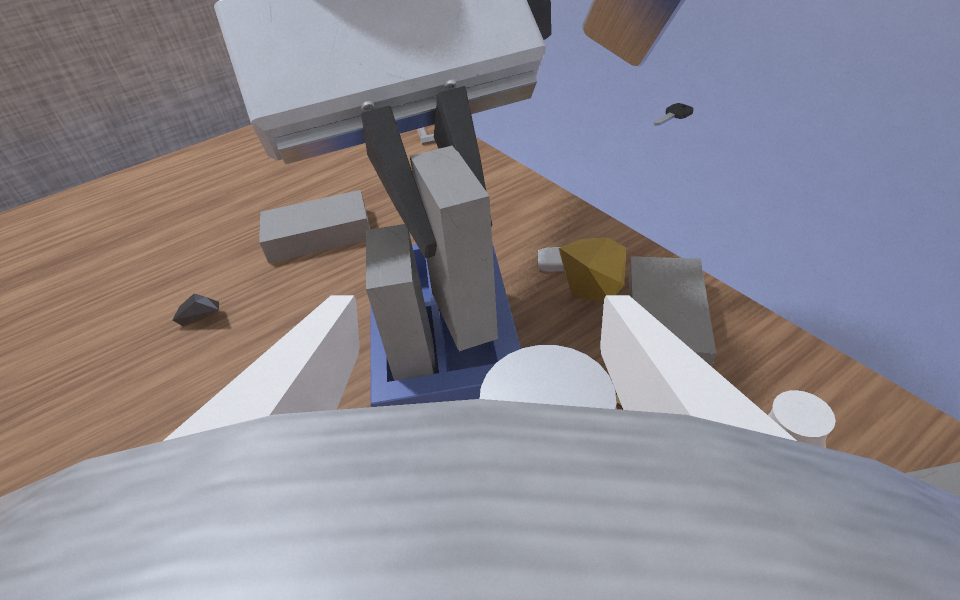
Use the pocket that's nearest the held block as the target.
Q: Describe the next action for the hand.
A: Turn the held block 12° clockwise, as seen from its top. Then push it straight in.

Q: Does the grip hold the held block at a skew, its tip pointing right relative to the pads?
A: No

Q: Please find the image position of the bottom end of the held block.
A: (463, 315)

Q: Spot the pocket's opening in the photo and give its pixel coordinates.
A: (466, 332)

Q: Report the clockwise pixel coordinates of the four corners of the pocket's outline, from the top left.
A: (437, 304), (483, 296), (498, 363), (446, 371)

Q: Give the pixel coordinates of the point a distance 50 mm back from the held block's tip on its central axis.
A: (453, 226)

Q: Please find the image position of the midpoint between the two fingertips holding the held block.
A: (458, 243)

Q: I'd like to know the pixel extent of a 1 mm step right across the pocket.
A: 2.1

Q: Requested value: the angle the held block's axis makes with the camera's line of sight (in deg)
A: 45°

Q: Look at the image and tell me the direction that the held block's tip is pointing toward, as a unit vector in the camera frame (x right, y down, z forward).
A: [0.06, 0.72, 0.69]

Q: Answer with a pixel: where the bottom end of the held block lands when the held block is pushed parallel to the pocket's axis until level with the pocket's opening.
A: (466, 334)
